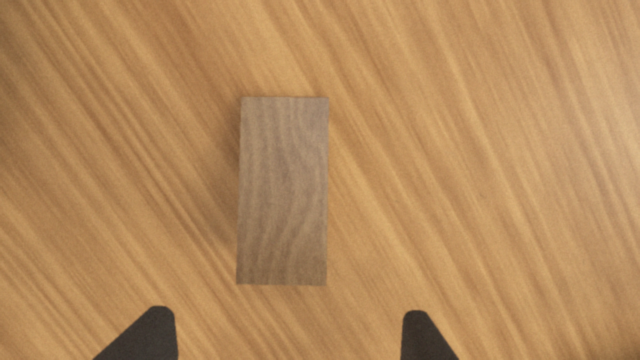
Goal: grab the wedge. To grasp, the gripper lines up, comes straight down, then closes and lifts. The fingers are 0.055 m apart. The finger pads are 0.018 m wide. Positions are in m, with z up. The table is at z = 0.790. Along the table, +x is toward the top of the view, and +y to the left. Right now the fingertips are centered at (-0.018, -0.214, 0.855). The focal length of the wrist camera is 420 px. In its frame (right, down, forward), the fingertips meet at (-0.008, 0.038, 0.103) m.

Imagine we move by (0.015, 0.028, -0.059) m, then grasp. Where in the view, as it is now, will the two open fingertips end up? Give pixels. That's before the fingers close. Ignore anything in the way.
(153, 199) and (300, 201)

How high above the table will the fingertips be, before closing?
0.006 m

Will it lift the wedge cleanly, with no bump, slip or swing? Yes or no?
No

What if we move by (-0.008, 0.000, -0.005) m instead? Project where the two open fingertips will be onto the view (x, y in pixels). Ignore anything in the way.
(186, 350) and (396, 355)
